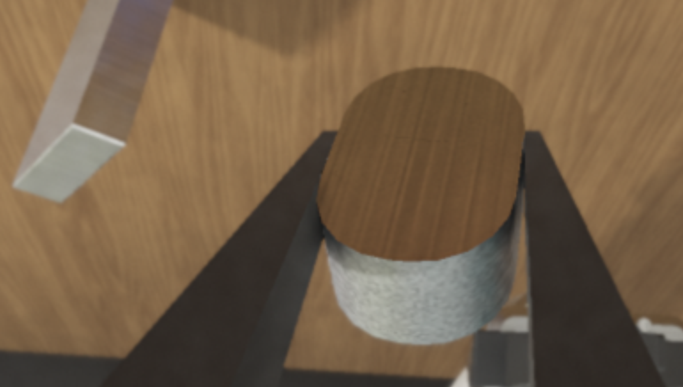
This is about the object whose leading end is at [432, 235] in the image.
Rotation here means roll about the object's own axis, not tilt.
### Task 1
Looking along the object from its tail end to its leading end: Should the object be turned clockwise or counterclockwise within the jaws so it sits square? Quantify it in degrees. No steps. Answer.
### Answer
6 degrees counterclockwise

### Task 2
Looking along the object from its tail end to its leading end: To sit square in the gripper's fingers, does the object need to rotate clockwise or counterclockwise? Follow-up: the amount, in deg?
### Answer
6 degrees counterclockwise
